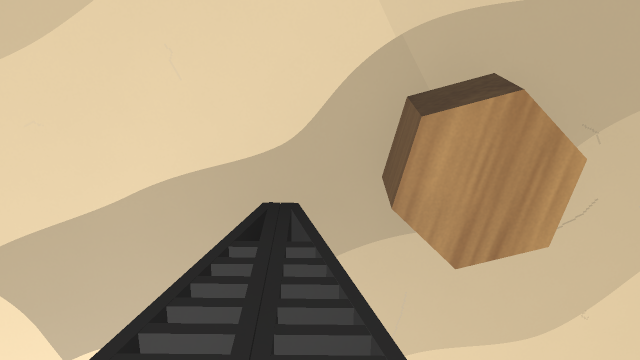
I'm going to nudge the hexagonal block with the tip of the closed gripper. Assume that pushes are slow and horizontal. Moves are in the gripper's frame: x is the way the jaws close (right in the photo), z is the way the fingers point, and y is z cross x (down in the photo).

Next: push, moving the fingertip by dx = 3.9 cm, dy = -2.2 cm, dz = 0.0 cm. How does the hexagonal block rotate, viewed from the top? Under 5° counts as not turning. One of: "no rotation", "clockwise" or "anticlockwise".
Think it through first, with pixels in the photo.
The push goes from (281, 230) to (429, 154).
In the photo, it goes mostly right.
The center of mass is at (475, 168).
The push's line passes above the center of mass.
Pushing right, above the center of mass, turns it clockwise.
Answer: clockwise

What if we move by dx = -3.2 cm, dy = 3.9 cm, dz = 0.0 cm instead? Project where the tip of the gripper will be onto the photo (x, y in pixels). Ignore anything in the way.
(174, 348)
